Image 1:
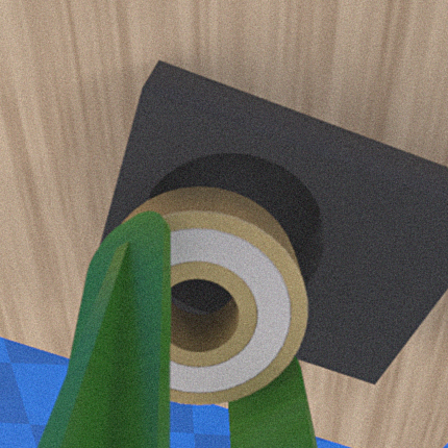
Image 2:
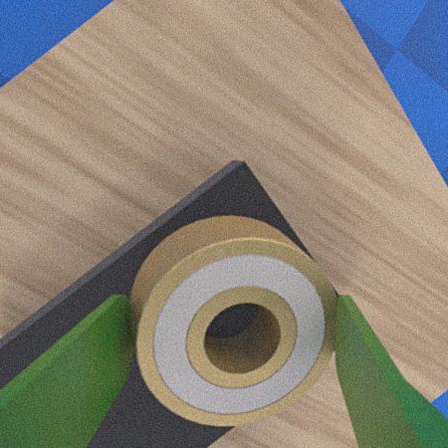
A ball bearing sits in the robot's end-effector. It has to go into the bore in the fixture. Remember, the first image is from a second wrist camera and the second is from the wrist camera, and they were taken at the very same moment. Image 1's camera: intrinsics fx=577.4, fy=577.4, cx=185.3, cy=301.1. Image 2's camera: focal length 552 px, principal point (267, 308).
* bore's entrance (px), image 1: (229, 242)
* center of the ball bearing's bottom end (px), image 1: (200, 281)
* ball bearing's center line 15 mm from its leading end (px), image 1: (198, 310)
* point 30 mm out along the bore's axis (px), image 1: (221, 314)
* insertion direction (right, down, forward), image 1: [0.12, -0.59, 0.80]
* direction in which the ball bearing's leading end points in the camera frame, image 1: [0.05, -0.44, 0.89]
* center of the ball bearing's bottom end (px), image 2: (224, 307)
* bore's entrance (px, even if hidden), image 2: (217, 320)
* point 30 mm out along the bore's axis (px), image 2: (231, 358)
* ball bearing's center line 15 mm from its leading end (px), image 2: (239, 333)
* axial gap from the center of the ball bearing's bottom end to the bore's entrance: 0.0129 m
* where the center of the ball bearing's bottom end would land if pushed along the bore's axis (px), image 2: (219, 294)
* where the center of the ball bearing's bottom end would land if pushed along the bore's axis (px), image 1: (205, 253)
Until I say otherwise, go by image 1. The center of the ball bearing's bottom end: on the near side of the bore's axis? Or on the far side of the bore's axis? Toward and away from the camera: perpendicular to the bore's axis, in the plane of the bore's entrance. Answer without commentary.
far side
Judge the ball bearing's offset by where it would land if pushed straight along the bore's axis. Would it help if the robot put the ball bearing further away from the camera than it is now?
No
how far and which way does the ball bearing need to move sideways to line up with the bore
5.8 mm right
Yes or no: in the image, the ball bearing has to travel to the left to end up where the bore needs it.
No
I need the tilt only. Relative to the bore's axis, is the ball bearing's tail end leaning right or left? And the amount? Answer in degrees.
right, 2.7 deg
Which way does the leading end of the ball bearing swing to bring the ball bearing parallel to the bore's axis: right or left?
right
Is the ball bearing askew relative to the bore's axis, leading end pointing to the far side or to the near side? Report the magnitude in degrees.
far side, 10.4 deg
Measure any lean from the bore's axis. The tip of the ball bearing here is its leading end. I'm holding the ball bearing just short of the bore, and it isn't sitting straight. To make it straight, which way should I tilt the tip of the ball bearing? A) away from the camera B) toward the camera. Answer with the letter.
B
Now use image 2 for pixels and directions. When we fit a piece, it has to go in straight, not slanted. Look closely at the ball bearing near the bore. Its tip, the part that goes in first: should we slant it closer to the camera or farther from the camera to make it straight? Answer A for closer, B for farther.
B
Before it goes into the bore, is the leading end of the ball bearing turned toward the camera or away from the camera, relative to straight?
toward
